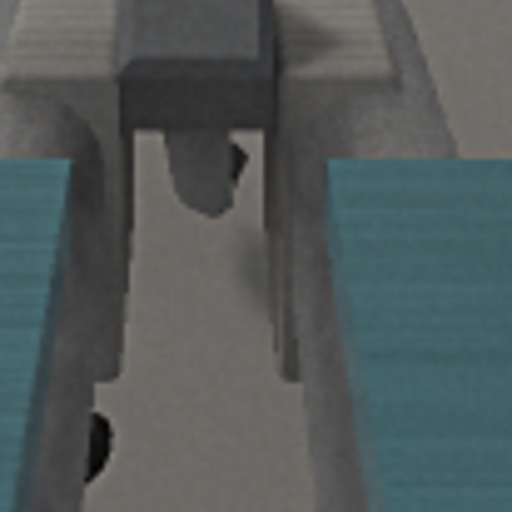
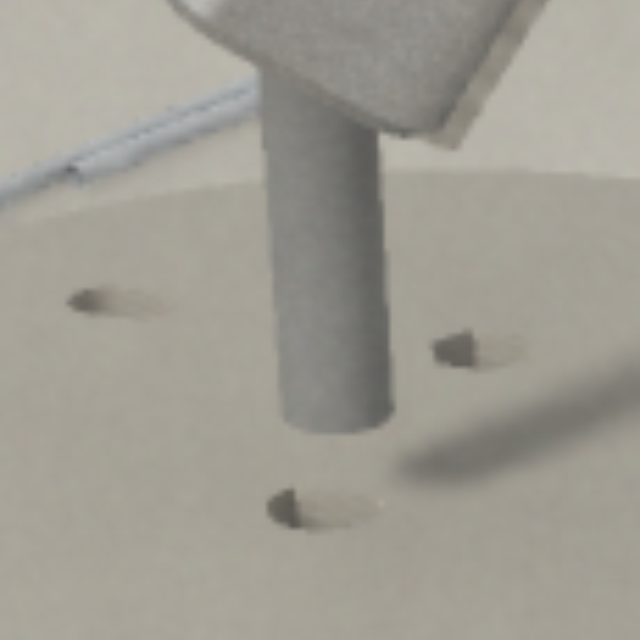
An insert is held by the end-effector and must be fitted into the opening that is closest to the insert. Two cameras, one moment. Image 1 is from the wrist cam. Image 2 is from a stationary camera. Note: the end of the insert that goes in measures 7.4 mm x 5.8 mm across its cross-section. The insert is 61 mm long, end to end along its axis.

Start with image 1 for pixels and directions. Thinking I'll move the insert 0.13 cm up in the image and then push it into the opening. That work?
Not yet. Twist the insert 25 degrees clockwise, as seen from its upper end. Then make that move, and slide it straight in.
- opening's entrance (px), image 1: (214, 175)
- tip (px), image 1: (210, 174)
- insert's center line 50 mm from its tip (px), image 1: (198, 40)
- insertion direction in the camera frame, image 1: [0.00, 0.41, 0.91]
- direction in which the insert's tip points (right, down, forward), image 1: [0.02, 0.40, 0.92]
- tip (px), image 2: (337, 411)
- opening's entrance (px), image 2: (324, 506)
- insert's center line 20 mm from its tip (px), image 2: (320, 126)
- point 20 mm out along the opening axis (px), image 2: (303, 225)
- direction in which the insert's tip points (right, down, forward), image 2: [-0.06, 0.85, 0.52]
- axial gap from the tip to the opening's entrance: 0.71 cm
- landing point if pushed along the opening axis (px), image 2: (344, 508)
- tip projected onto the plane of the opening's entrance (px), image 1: (209, 189)
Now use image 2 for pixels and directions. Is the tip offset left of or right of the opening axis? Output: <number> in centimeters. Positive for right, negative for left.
0.13
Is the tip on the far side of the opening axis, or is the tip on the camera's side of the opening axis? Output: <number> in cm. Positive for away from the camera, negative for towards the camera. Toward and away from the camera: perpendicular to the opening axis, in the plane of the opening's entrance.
-0.05
